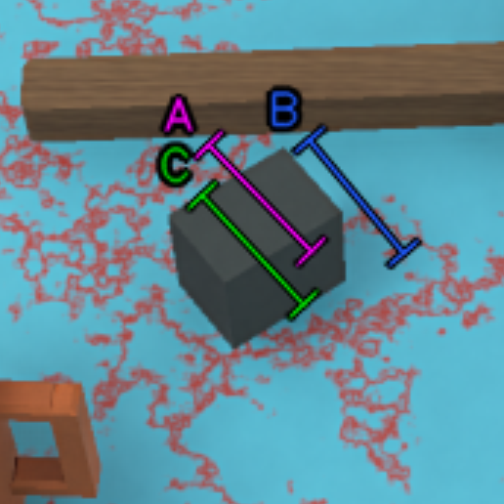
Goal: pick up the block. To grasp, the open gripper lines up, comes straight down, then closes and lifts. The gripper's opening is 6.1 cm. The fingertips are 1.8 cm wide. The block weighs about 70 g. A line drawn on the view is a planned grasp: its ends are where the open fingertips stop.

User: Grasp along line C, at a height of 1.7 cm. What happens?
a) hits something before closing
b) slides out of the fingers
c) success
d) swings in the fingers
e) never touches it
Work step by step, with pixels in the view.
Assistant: Open fingertips: (202, 195) and (303, 304)
Way in: clear.
The fingers overlap it by 2.7 cm from their tips.
Width at the pads: 3.5 cm
Once gripped, the pads press on it head-on.
Weight: about 70 g
Center of mass: (258, 248), 0.1 cm horizontally from the middle of where it's gripped
The pads can hold that.
Answer: c
